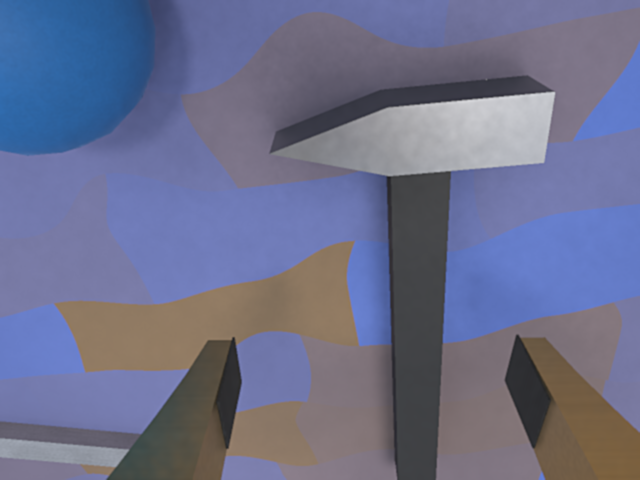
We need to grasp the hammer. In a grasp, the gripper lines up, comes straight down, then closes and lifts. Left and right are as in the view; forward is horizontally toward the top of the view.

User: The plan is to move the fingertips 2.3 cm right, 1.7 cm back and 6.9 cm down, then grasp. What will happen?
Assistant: It's held firmly, and lifts cleanly.

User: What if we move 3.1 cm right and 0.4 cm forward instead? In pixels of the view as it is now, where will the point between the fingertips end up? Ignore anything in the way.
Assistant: [497, 349]

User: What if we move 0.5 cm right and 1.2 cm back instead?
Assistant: [389, 390]

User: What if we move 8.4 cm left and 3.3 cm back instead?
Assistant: [84, 435]

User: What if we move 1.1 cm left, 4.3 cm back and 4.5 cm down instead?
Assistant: [330, 351]

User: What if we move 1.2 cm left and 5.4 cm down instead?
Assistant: [328, 247]

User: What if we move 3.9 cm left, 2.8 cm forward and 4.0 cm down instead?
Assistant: [239, 192]

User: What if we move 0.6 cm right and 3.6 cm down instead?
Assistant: [382, 277]
